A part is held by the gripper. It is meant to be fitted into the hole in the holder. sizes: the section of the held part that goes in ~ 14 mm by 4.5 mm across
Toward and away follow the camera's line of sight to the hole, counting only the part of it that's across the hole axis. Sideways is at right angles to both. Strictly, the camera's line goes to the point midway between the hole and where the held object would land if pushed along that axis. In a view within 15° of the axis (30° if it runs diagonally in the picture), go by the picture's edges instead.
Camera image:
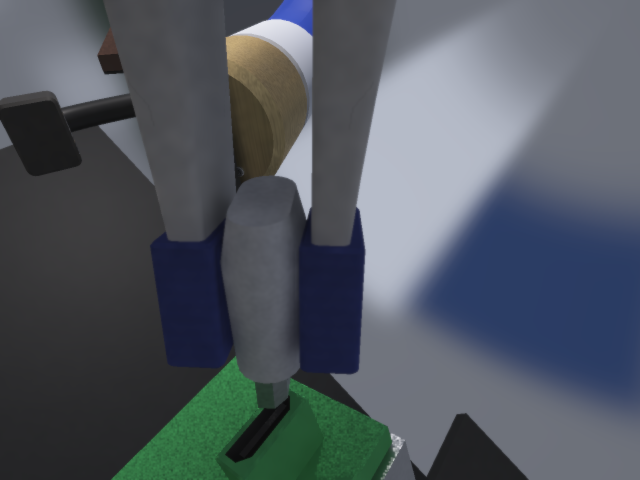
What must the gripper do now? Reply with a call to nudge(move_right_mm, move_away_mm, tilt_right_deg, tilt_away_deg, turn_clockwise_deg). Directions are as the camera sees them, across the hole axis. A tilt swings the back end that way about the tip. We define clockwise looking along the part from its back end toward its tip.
nudge(-6.4, -1.1, -12, 9, 34)
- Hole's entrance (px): [262, 426]
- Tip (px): [278, 373]
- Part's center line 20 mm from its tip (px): [270, 283]
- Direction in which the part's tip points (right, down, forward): [0.00, 0.84, 0.54]
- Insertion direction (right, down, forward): [0.26, 0.83, 0.49]
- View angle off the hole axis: 41°
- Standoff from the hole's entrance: 7.9 mm
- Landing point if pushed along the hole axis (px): [291, 402]
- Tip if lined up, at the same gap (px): [246, 397]
